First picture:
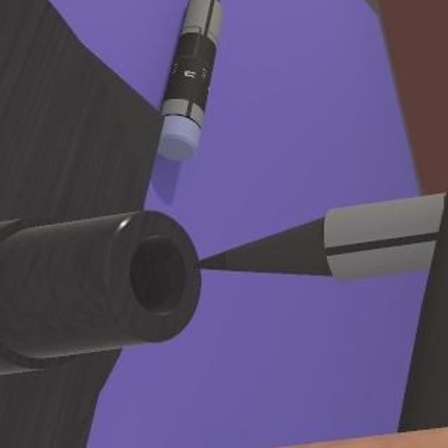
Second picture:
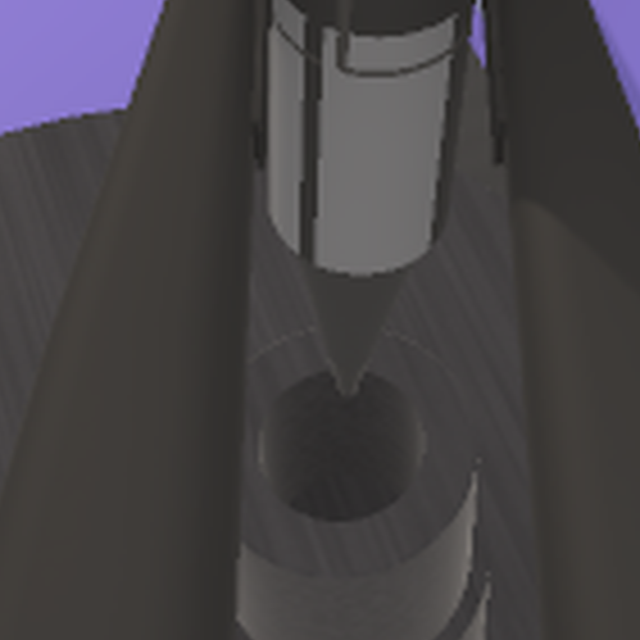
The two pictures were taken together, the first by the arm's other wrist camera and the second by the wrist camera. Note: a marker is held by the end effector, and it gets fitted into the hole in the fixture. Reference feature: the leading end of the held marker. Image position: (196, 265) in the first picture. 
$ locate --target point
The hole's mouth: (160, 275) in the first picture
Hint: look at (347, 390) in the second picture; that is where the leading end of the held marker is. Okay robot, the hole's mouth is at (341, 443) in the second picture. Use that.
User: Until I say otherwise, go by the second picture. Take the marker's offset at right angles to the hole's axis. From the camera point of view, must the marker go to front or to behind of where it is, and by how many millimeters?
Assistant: To front, 2.0 mm
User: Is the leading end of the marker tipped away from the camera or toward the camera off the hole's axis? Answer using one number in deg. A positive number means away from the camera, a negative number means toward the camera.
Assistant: -3
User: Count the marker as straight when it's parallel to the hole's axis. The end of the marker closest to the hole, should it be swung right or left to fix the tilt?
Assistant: It should be swung right.
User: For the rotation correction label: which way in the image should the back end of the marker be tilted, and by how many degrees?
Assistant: Left, 3°
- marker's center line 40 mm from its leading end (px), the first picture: (398, 236)
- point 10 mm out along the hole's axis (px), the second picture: (338, 389)
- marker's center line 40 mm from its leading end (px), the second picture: (366, 98)
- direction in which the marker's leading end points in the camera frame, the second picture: [-0.09, 0.72, 0.69]
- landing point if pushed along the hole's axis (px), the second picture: (348, 422)
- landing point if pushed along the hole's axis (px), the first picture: (166, 269)
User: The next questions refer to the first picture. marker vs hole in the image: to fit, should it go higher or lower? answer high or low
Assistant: low
